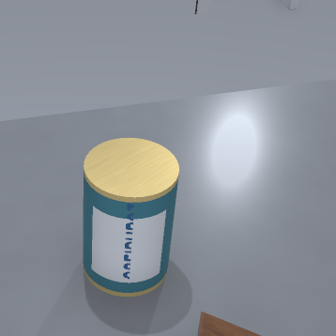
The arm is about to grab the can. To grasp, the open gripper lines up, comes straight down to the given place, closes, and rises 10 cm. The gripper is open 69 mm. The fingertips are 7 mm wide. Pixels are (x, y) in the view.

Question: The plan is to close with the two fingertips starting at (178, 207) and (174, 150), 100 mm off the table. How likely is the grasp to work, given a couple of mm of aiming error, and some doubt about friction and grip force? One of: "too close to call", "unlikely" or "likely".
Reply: unlikely
